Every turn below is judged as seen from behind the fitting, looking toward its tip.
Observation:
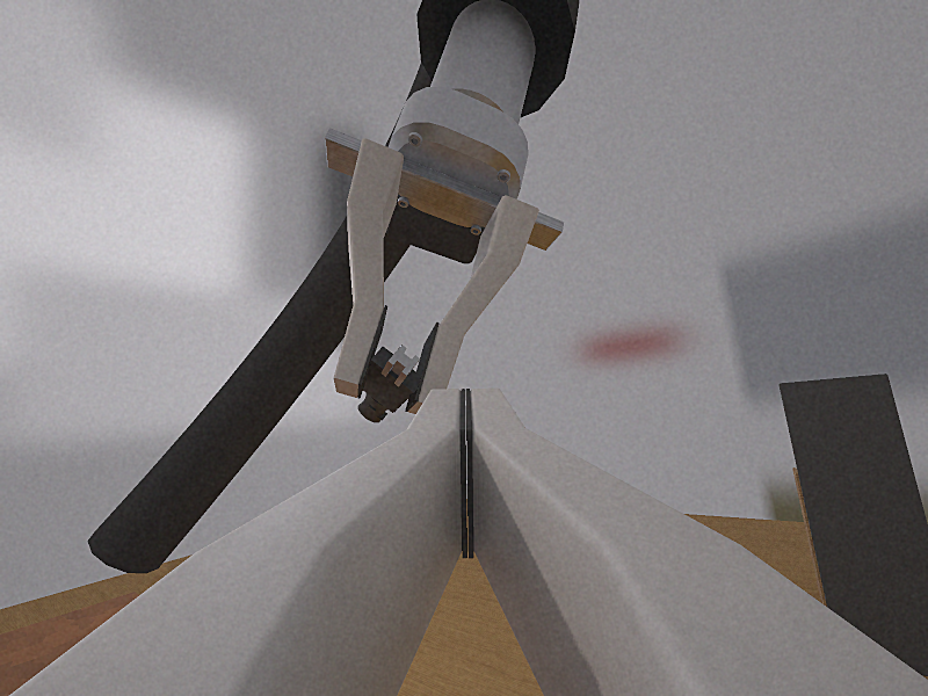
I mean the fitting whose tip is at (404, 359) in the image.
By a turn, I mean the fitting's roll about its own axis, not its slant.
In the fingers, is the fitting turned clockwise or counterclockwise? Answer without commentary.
Counterclockwise
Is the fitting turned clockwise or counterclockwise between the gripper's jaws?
Counterclockwise
